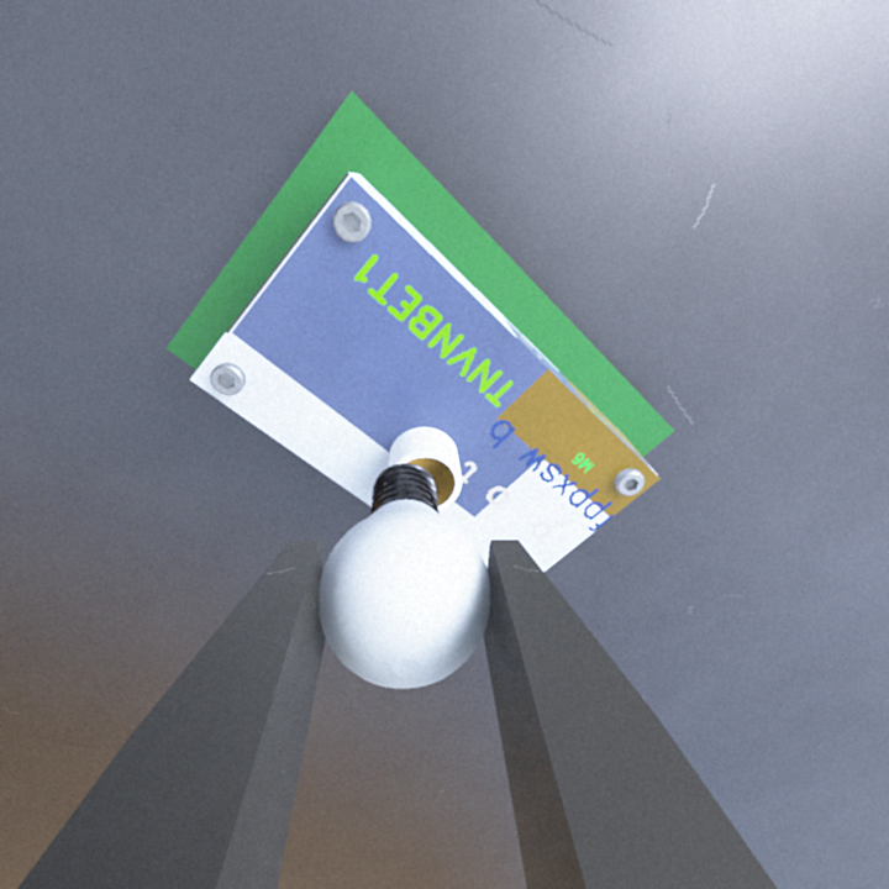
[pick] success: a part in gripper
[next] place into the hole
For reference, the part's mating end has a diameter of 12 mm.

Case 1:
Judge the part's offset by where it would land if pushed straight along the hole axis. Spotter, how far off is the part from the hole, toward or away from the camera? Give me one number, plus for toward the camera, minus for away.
+4 mm
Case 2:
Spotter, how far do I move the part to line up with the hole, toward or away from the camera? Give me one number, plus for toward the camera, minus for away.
-4 mm
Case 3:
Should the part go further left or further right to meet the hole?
right
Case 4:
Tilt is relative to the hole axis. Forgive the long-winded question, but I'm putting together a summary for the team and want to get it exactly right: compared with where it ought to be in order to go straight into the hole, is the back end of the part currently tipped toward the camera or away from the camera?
Away
